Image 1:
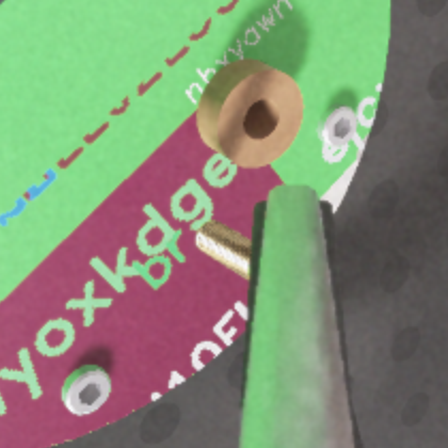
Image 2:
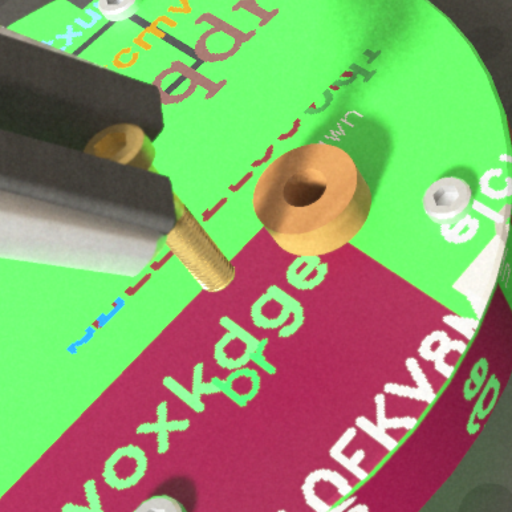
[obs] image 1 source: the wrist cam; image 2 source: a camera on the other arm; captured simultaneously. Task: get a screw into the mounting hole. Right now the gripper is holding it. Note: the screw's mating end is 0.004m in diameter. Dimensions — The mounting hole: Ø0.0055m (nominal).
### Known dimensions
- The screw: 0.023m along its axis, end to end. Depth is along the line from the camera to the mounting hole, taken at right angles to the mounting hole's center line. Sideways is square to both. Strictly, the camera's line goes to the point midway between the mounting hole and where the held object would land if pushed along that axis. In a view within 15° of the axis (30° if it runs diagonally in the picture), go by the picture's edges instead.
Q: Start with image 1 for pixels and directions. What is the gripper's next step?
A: Swing the screw's back end 4 degrees down in the image and 4 degrees away from the camera, pivoting on its leading end. Move the screw 1.53 cm up in the image. Then guide it straight in.
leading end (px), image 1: x=209, y=234
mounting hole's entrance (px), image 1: x=261, y=119
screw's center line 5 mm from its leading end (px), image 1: x=230, y=248
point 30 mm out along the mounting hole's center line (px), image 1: x=420, y=211
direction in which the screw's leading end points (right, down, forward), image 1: [-0.58, -0.14, 0.80]
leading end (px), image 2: x=218, y=277
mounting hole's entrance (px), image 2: x=304, y=187
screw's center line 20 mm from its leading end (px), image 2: x=125, y=163
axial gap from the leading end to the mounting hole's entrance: 0.42 cm
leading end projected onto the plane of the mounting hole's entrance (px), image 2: x=234, y=294
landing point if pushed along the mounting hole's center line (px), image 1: x=192, y=221
